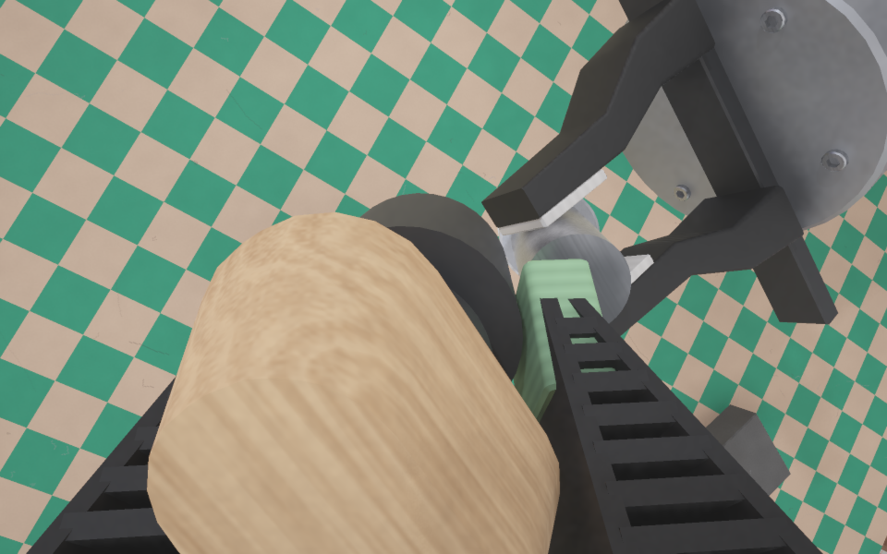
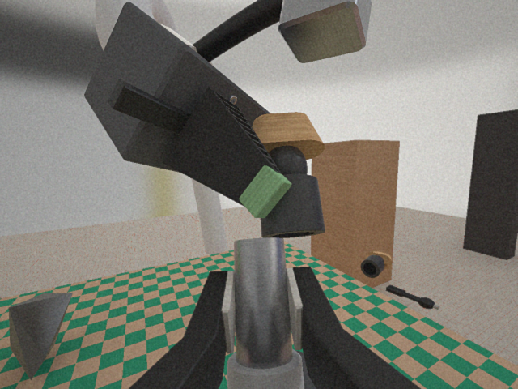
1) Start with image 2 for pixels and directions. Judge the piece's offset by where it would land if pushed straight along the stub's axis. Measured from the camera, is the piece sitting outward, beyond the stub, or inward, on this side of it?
Outward
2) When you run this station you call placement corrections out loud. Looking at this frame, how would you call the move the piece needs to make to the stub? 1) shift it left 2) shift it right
1
